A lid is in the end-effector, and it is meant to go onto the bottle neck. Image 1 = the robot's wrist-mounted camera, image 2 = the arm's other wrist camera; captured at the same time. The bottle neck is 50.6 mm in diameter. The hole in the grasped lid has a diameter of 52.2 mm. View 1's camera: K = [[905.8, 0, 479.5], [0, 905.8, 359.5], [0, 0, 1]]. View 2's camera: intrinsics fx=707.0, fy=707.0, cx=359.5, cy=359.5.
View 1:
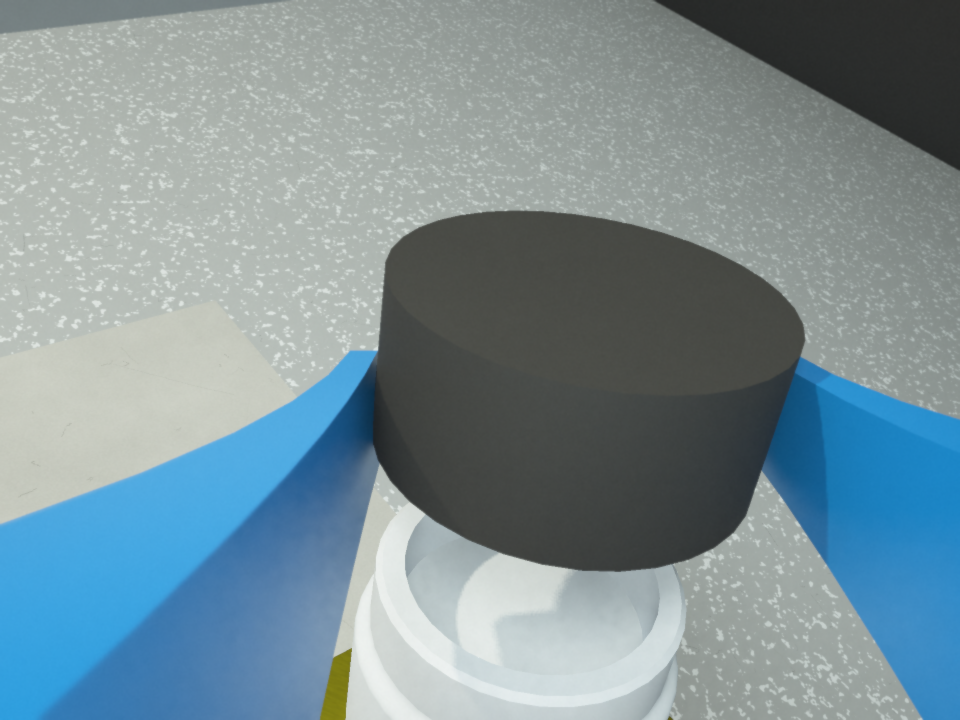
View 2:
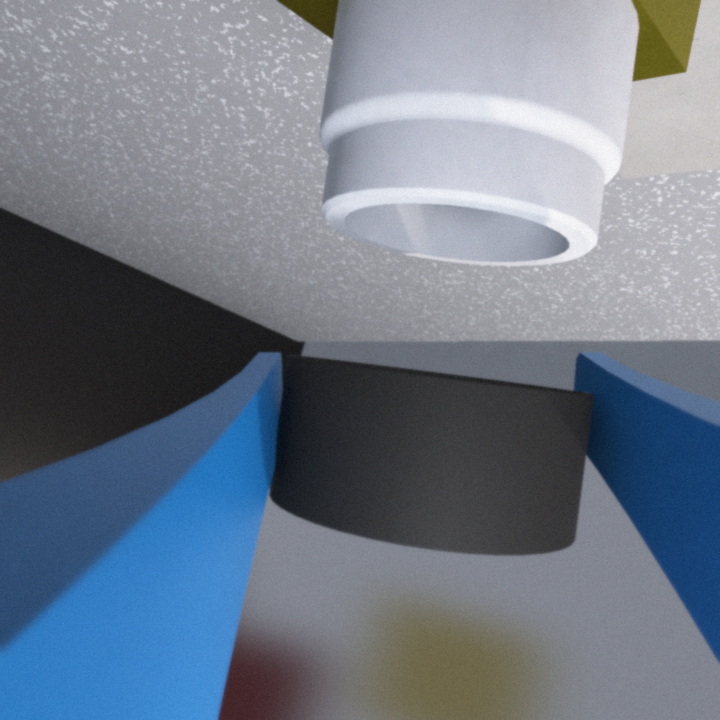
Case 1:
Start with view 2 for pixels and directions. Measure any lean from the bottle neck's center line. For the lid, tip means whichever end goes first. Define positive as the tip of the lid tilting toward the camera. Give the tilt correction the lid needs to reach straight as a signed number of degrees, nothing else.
-2.8
